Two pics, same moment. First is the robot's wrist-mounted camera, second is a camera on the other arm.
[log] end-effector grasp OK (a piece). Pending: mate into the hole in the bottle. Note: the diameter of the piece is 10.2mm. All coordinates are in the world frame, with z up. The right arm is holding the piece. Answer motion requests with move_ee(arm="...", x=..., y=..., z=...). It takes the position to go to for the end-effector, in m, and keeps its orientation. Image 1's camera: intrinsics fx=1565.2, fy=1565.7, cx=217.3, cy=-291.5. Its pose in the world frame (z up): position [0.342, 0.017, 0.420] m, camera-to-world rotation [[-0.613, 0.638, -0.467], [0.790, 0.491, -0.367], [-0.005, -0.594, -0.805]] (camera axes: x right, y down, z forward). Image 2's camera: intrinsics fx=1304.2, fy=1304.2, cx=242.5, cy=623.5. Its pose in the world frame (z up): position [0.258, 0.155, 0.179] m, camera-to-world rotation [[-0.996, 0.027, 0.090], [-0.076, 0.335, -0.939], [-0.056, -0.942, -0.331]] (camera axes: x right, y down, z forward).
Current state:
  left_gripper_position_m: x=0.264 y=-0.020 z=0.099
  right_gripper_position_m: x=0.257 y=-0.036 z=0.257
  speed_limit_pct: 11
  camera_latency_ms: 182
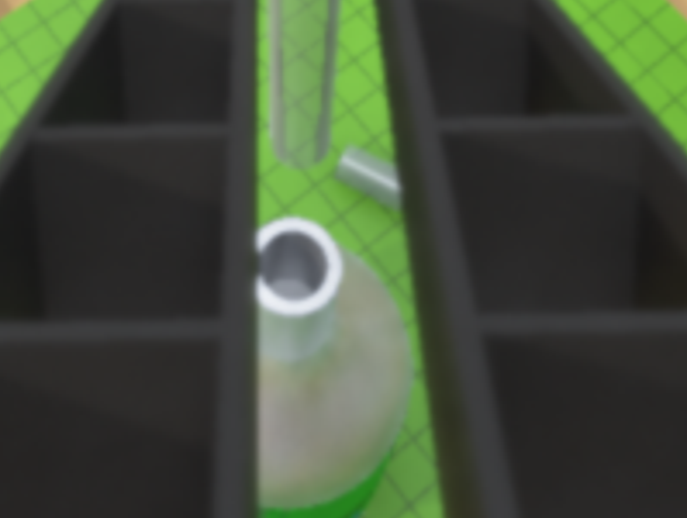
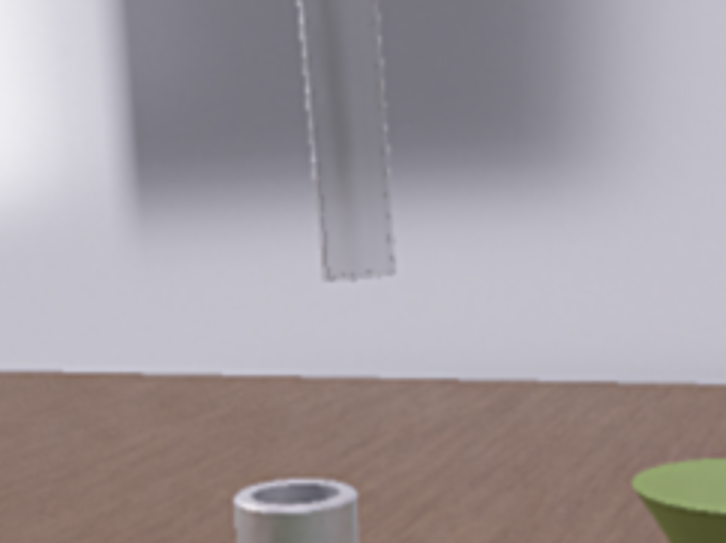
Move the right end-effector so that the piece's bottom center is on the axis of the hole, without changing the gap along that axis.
move_ee(arm="right", x=0.267, y=-0.029, z=0.257)
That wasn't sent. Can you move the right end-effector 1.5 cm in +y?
move_ee(arm="right", x=0.257, y=-0.021, z=0.257)
